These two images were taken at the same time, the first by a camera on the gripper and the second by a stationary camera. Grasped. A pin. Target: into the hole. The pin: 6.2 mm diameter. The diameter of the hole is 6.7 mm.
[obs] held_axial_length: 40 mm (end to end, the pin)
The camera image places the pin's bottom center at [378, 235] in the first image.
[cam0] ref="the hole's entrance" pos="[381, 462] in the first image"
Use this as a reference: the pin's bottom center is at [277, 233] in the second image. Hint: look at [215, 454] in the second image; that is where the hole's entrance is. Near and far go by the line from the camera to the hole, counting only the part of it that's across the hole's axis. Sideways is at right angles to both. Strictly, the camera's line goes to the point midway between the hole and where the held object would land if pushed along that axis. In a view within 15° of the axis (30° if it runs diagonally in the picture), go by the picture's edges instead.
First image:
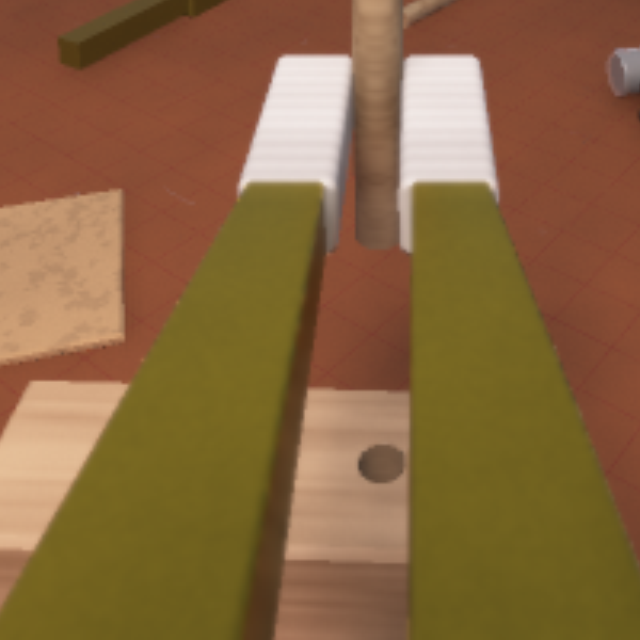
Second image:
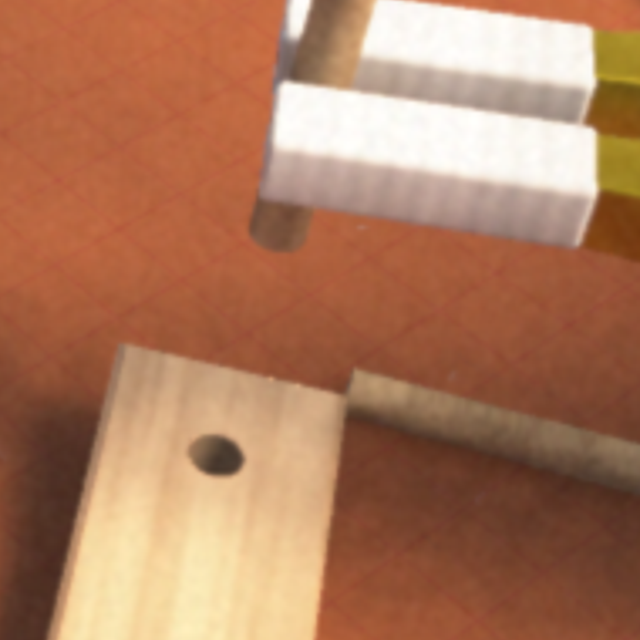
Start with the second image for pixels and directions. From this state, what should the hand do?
It's lined up and straight, so slide it straight in.
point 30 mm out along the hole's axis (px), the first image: [379, 284]
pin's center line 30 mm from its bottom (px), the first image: [377, 27]
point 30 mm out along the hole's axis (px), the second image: [264, 281]
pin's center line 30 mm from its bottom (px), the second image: [337, 19]
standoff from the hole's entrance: 37.5 mm
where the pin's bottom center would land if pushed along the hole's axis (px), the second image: [214, 454]
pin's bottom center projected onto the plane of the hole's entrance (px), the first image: [381, 461]
